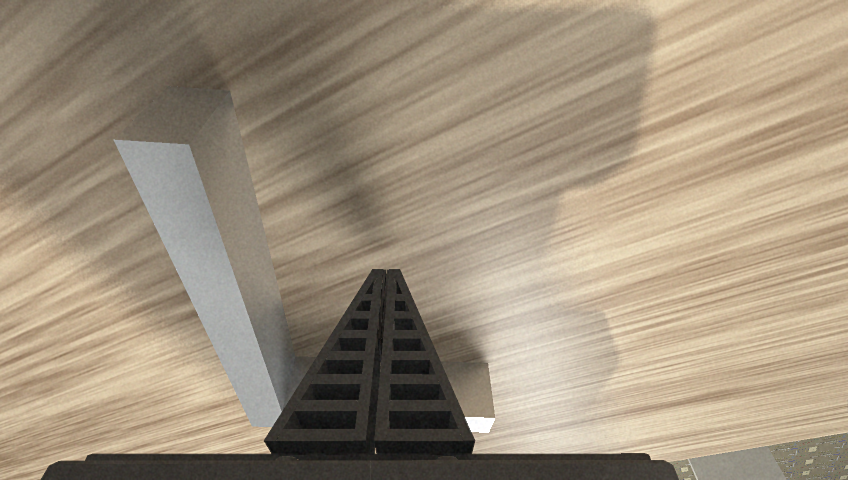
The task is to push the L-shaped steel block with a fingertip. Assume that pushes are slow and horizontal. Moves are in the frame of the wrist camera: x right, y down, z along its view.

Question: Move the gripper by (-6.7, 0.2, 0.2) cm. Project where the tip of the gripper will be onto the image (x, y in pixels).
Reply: (197, 288)

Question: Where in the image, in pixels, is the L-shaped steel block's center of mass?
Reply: (311, 344)

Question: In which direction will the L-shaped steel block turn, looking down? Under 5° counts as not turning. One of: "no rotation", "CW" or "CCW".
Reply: CCW
